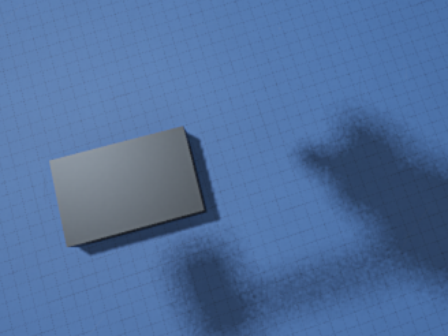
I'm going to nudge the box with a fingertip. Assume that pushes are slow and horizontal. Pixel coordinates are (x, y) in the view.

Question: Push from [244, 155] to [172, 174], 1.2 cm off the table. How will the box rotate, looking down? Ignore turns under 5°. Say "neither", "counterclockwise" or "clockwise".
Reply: neither
